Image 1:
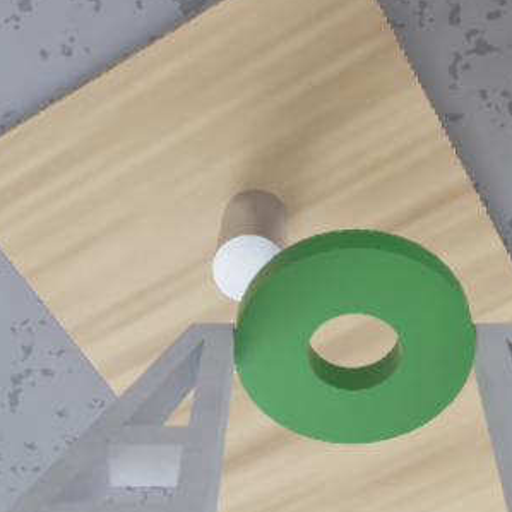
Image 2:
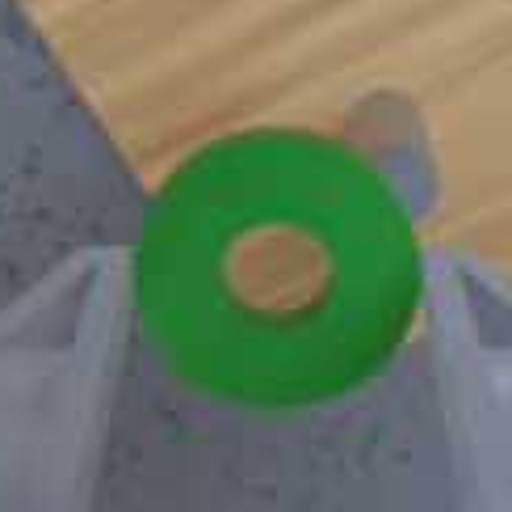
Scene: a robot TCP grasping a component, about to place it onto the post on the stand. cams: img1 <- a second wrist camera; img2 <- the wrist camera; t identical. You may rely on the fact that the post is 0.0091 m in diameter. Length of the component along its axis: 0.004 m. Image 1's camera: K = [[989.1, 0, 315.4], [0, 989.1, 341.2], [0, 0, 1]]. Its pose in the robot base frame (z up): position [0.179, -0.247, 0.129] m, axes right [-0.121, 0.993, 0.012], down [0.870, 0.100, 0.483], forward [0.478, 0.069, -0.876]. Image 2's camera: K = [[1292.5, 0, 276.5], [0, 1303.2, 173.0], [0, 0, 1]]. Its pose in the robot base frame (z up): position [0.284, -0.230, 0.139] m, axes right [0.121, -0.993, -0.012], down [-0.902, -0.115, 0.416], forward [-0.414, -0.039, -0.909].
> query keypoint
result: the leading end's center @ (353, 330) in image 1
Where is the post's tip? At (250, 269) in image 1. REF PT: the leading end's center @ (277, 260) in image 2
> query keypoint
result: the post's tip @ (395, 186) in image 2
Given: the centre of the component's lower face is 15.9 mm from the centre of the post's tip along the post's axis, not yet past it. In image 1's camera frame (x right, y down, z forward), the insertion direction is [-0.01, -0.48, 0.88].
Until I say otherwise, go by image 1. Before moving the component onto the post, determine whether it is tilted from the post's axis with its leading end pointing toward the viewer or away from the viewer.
Toward
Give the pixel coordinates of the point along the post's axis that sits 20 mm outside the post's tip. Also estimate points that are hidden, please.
(241, 349)
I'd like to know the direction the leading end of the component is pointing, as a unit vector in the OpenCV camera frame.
[0.00, -0.58, 0.81]
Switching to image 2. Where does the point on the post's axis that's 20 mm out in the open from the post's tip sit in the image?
(411, 283)
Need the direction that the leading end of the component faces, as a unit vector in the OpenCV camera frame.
[0.00, -0.31, 0.95]
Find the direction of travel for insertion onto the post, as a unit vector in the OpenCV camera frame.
[0.01, -0.42, 0.91]
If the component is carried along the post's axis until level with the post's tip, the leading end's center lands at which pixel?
(278, 185)
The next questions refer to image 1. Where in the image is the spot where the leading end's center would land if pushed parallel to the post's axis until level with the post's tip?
(347, 269)
